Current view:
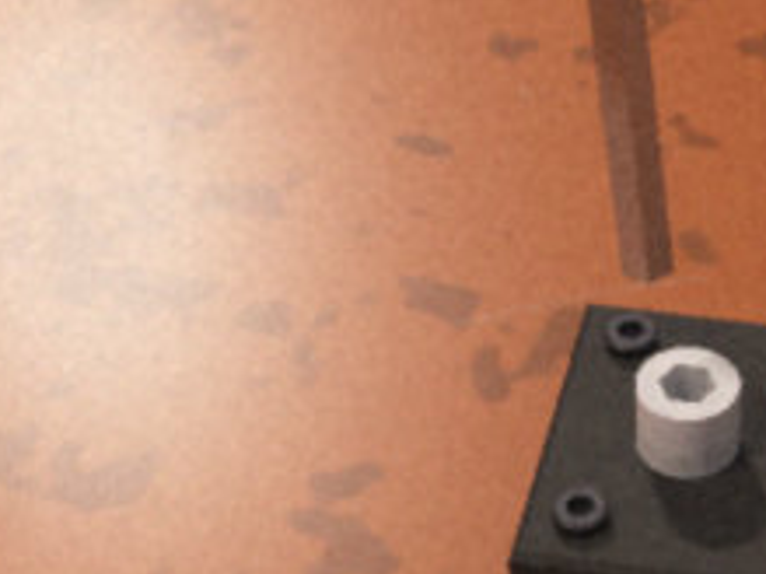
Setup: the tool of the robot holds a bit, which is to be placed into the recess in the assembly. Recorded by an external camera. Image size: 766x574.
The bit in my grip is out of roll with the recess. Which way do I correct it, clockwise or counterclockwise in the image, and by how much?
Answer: Counterclockwise, by 16°.
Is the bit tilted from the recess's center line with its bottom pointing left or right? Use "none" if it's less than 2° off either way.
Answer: Right
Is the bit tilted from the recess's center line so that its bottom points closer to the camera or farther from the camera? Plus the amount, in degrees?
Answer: Closer, 1°
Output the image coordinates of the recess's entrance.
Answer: (687, 383)
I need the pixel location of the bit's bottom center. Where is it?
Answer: (647, 266)
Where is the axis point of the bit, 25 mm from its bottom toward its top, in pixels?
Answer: (620, 38)
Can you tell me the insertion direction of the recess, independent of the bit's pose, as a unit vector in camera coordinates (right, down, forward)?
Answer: [0.00, 0.79, 0.61]
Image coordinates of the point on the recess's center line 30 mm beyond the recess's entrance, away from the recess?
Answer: (686, 126)
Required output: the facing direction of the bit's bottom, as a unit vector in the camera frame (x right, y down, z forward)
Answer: [0.08, 0.79, 0.60]
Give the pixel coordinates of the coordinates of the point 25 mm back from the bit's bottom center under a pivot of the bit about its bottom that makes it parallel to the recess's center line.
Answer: (644, 39)
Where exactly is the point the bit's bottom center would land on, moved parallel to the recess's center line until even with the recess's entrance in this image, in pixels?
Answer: (649, 387)
